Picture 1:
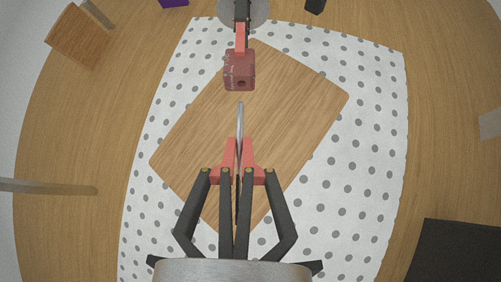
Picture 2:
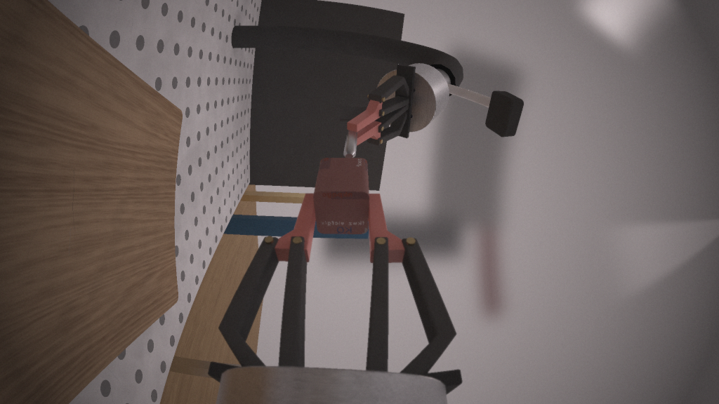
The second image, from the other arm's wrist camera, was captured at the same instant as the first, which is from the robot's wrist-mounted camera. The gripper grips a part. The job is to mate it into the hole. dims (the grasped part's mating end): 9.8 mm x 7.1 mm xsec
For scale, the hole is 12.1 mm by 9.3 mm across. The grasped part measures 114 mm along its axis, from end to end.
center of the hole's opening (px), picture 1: [241, 83]
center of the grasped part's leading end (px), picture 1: [240, 102]
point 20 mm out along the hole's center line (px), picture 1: [241, 99]
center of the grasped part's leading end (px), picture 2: [349, 156]
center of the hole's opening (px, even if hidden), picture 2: [344, 174]
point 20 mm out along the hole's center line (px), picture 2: [345, 159]
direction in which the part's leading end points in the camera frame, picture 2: [-0.03, 0.63, -0.78]
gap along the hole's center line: 25.4 mm
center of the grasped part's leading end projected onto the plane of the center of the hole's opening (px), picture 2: [348, 174]
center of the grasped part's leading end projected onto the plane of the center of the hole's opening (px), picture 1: [241, 82]

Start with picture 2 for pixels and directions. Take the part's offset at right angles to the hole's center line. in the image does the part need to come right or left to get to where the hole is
left

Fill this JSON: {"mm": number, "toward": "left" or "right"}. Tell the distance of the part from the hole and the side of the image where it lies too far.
{"mm": 2.4, "toward": "right"}
